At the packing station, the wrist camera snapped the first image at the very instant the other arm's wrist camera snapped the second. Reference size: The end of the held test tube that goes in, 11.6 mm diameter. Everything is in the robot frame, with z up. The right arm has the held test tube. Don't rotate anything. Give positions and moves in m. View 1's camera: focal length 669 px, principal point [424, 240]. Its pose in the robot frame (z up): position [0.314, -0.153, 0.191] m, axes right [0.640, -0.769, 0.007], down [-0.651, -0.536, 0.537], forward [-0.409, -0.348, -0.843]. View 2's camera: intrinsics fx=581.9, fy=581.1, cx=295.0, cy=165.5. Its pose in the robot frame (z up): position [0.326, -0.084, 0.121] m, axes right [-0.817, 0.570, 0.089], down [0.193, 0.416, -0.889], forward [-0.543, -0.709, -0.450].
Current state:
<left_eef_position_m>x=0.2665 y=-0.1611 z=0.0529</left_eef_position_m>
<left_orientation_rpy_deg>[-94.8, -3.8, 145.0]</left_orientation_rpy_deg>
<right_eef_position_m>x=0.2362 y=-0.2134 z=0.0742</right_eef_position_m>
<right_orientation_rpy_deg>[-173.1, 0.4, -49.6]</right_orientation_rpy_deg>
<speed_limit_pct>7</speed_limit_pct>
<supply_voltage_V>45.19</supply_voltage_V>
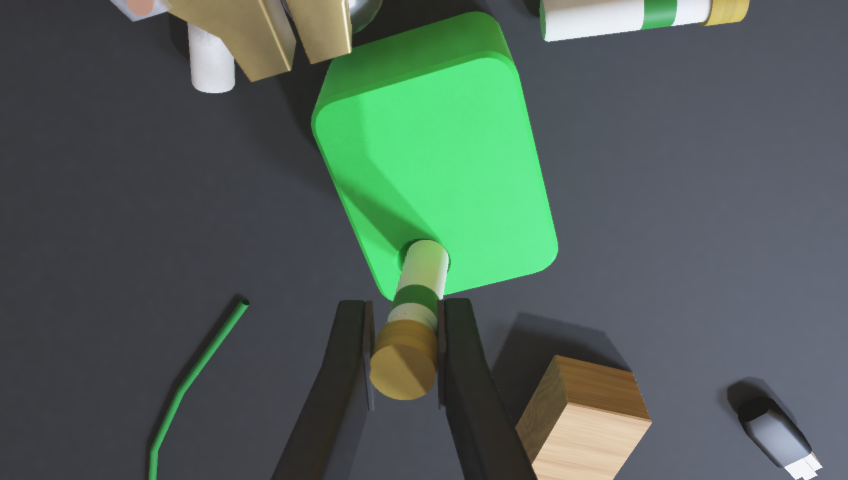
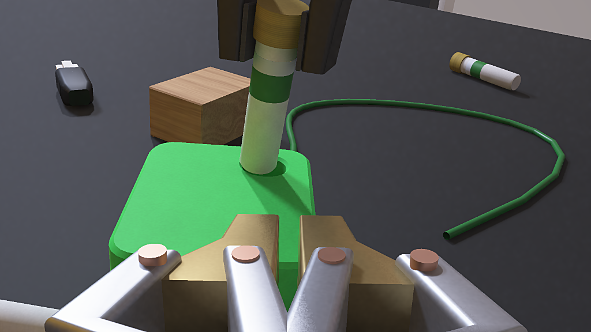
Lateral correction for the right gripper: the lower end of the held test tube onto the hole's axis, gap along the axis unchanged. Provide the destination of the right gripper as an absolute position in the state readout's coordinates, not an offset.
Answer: x=0.2334 y=-0.2138 z=0.0742
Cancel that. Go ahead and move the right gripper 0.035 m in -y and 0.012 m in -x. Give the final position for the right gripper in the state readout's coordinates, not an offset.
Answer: x=0.2242 y=-0.2484 z=0.0742
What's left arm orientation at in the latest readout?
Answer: [-94.8, -3.8, 145.0]
